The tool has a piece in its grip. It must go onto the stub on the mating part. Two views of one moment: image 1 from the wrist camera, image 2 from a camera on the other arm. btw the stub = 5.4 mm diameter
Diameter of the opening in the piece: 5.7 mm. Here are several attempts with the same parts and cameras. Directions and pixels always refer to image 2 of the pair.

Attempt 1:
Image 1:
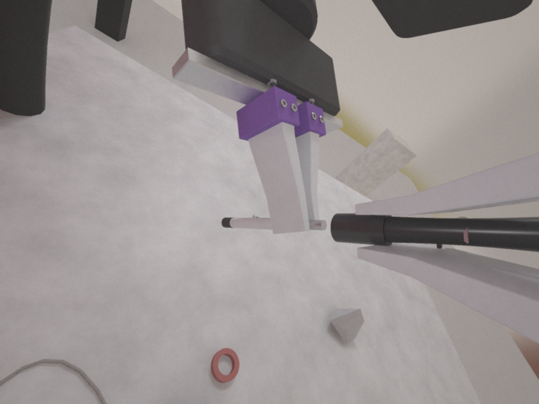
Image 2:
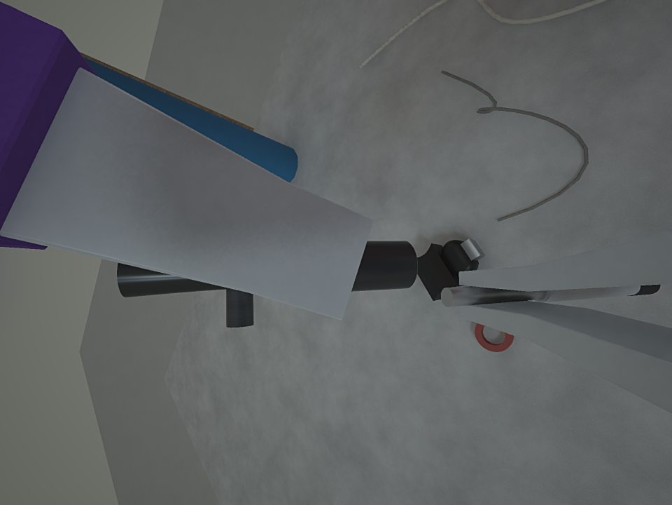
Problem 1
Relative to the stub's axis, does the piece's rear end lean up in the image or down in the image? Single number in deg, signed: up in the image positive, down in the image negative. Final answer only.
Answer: 0
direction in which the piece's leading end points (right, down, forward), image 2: [0.96, -0.02, 0.29]

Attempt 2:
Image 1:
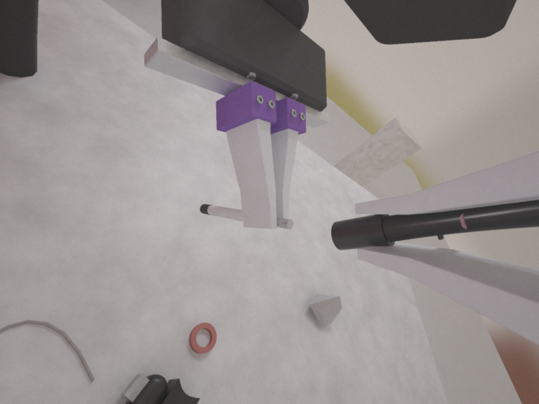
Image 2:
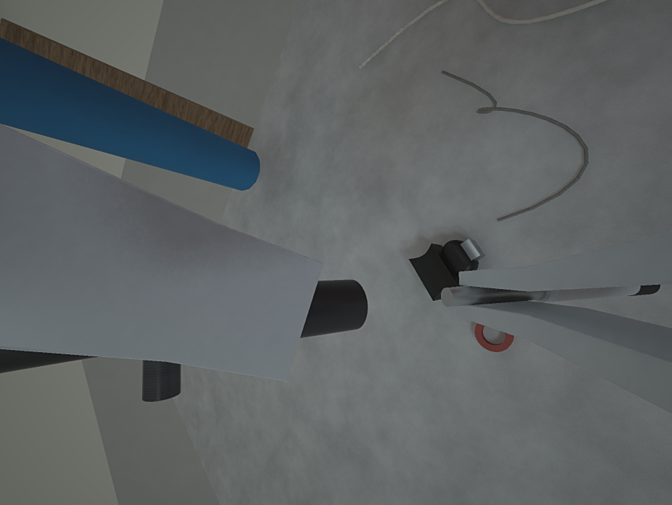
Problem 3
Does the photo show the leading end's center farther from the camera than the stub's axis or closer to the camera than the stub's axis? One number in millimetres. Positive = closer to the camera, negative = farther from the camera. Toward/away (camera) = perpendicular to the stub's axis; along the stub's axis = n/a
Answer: -1
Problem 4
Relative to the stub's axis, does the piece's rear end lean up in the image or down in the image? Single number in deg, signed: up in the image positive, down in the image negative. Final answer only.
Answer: -1
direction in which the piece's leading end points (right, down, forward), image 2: [0.83, 0.02, 0.55]

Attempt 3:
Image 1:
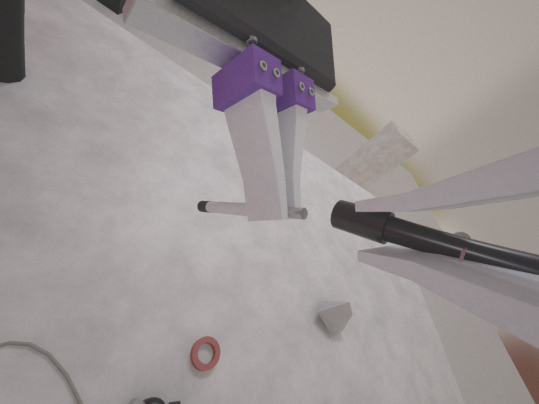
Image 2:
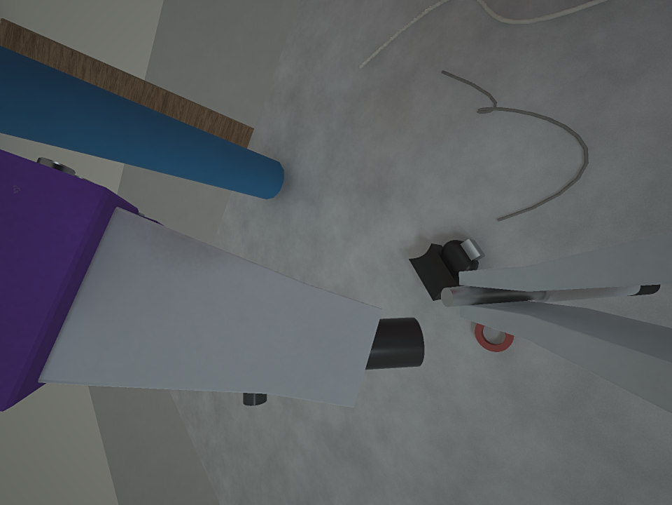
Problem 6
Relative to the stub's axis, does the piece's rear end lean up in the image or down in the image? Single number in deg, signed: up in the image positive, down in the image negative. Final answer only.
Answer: 2
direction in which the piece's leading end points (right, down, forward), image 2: [1.00, -0.03, 0.08]

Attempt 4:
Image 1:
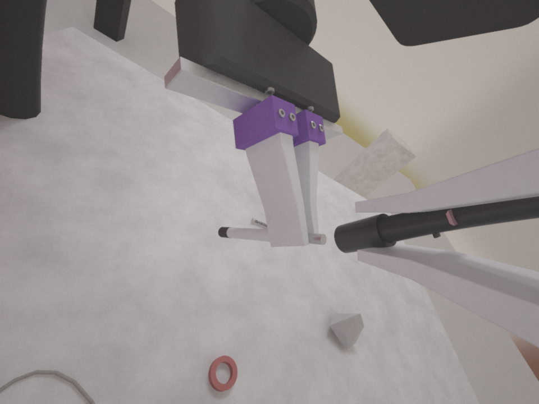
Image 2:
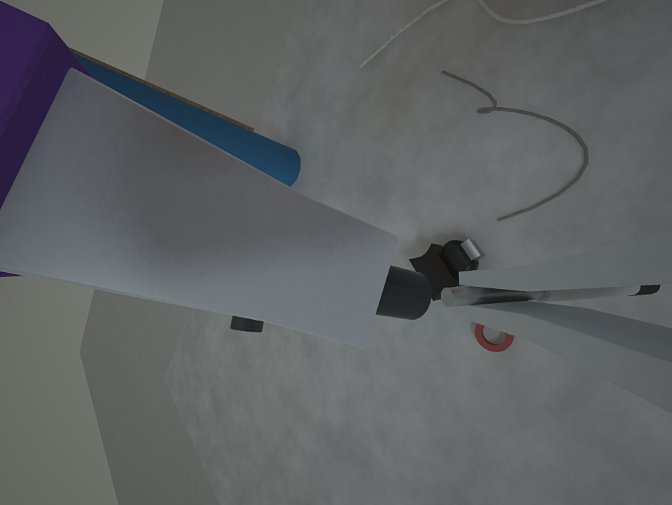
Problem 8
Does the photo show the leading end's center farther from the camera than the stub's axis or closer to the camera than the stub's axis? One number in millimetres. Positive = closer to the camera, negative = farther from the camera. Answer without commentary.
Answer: 1
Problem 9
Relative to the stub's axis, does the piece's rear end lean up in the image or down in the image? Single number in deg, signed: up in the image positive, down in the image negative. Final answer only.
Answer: 11
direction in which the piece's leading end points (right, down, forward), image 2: [0.84, 0.22, 0.50]

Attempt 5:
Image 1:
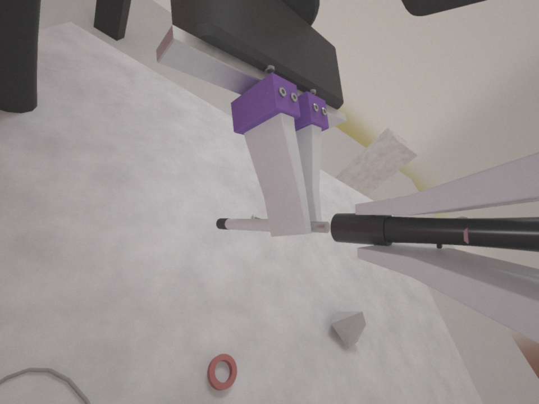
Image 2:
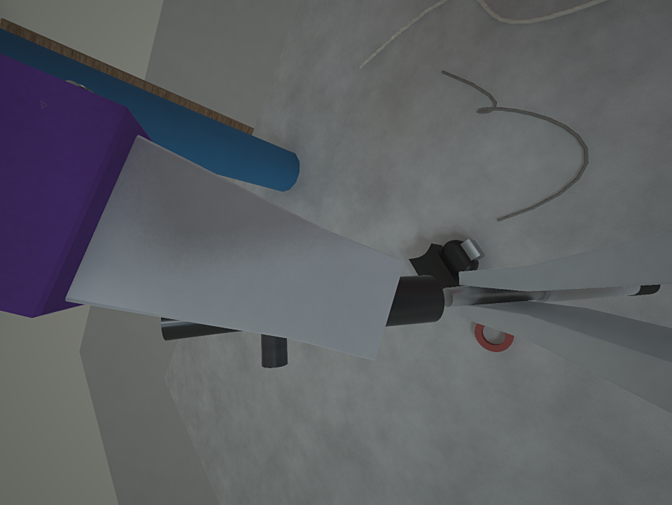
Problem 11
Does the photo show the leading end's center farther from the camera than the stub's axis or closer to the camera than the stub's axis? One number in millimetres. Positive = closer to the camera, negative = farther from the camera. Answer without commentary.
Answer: 0
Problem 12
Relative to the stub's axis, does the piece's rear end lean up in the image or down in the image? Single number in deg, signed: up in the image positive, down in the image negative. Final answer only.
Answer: 0
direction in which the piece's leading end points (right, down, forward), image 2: [0.96, -0.02, 0.29]

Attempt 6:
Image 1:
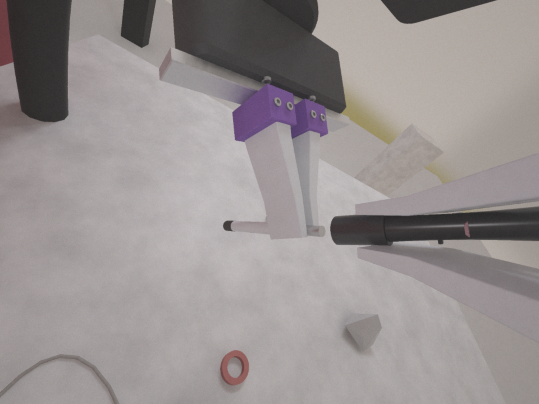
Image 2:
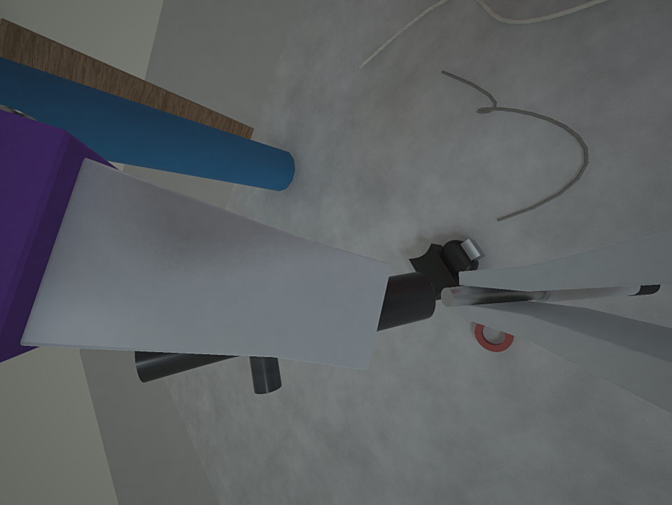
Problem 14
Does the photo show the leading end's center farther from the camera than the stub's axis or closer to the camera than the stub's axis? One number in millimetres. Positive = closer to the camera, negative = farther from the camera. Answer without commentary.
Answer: 1
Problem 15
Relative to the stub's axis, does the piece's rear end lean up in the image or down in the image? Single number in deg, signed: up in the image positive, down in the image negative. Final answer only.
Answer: -7
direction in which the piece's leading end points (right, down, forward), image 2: [0.93, -0.13, 0.35]
